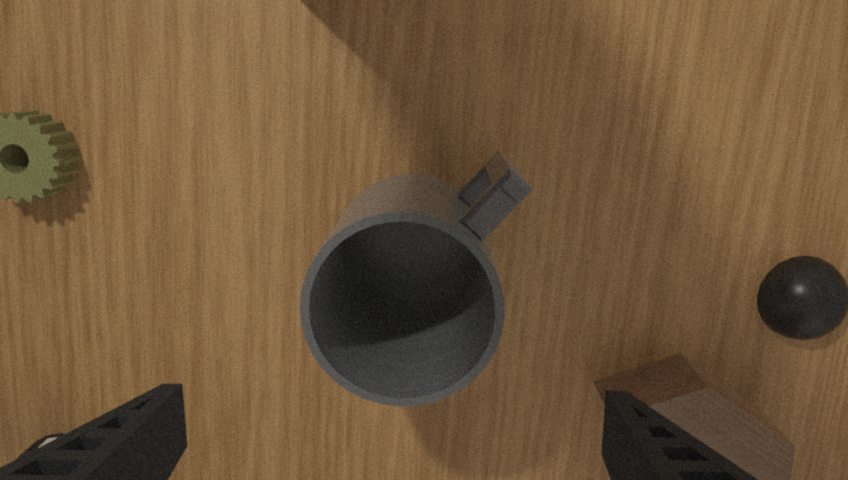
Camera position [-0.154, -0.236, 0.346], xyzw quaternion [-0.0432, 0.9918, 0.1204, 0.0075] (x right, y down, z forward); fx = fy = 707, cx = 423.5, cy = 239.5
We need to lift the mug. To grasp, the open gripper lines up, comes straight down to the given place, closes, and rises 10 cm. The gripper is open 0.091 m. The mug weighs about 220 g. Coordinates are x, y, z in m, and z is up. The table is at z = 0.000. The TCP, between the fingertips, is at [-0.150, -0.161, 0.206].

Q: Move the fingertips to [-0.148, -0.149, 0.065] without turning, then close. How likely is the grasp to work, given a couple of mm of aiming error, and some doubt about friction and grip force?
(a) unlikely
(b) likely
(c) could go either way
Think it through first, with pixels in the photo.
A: Open fingertips: [298, 279] and [517, 281]
Their height above the table: 0.065 m
Way in: clear.
The fingers overlap it by 0.029 m from their tips.
Width at the pads: 0.075 m
Once gripped, the pads press on it head-on.
Weight: about 220 g
Center of mass: [417, 262], 0.005 m horizontally from the middle of where it's gripped
The pads can hold that.
Answer: b

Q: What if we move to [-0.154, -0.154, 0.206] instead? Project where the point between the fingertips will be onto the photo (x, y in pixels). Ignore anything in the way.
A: [409, 450]

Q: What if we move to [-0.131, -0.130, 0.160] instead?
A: [330, 433]
